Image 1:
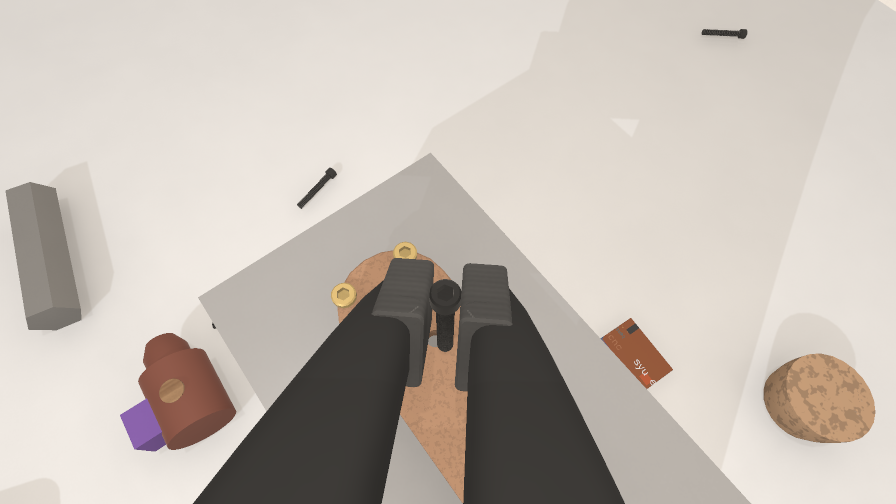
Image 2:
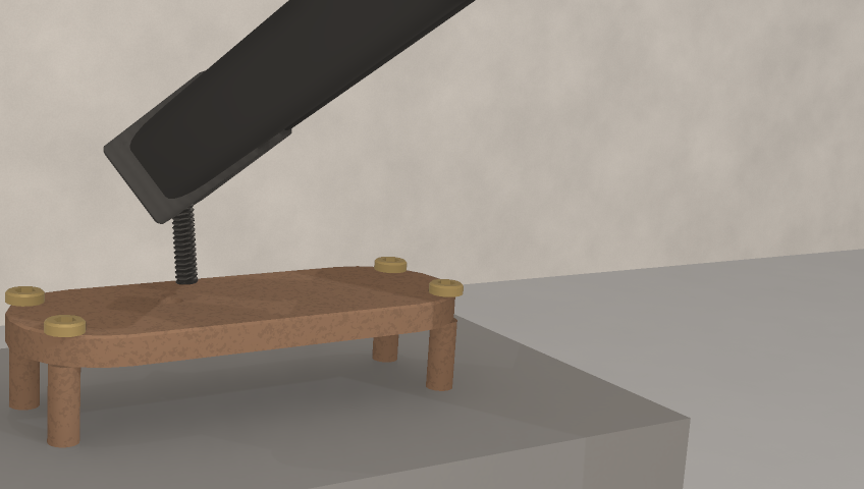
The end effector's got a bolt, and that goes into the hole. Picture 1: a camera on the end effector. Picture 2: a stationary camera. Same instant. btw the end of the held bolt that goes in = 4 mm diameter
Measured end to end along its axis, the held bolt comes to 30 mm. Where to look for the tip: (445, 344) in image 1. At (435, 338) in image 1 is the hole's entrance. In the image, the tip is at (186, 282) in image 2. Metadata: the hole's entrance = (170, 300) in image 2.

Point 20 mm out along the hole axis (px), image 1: (434, 313)
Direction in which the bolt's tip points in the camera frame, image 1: [-0.01, 0.49, 0.87]
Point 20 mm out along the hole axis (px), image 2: (173, 185)
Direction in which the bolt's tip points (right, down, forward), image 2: [0.02, 0.98, 0.22]
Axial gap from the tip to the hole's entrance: 3 mm
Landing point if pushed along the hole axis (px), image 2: (186, 297)
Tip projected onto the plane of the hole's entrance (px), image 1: (445, 347)
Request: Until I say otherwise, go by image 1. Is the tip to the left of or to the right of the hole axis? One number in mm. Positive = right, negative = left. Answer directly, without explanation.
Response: 2
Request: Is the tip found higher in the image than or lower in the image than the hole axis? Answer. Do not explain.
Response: Lower
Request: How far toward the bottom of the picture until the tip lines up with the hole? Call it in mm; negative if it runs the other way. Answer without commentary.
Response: -2
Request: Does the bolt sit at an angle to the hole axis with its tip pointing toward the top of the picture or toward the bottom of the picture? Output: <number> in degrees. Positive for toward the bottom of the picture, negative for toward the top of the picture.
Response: 5
